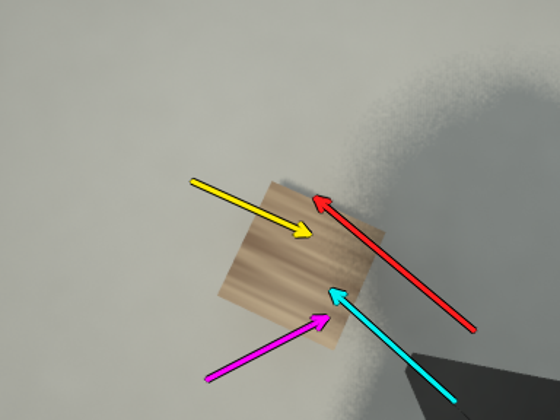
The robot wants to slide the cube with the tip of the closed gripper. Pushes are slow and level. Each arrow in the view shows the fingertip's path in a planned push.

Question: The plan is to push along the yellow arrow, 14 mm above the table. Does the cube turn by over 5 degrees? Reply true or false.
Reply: true
